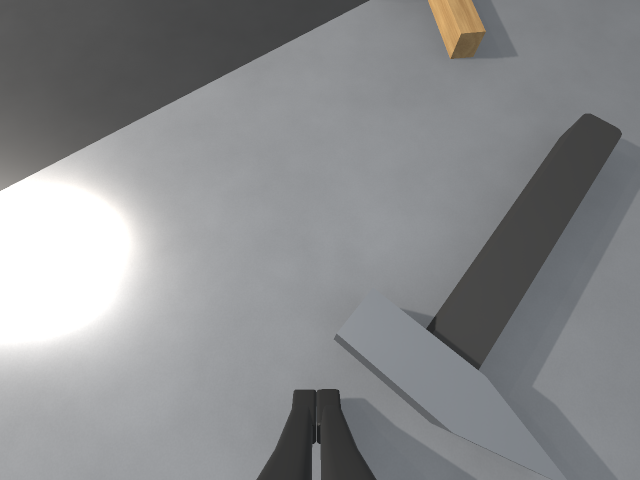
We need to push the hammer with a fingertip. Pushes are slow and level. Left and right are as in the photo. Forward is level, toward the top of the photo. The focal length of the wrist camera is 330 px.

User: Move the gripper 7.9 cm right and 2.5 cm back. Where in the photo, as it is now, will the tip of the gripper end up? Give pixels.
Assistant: [511, 466]

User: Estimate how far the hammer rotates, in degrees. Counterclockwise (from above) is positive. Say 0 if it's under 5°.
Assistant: 0

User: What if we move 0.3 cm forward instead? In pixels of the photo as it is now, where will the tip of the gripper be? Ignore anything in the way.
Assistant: [316, 390]

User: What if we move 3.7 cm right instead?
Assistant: [402, 398]
